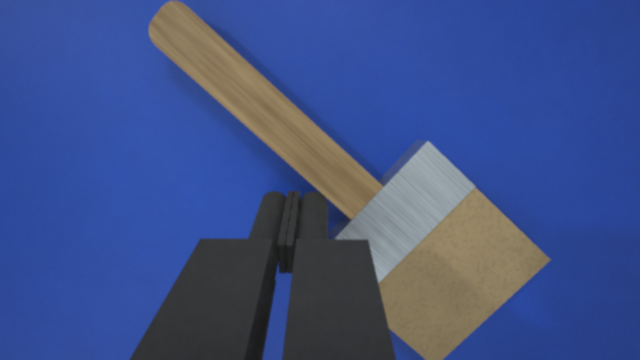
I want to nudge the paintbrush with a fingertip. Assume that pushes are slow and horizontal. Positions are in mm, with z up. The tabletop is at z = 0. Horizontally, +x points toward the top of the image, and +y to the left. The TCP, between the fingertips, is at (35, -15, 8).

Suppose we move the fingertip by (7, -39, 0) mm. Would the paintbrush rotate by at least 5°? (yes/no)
yes
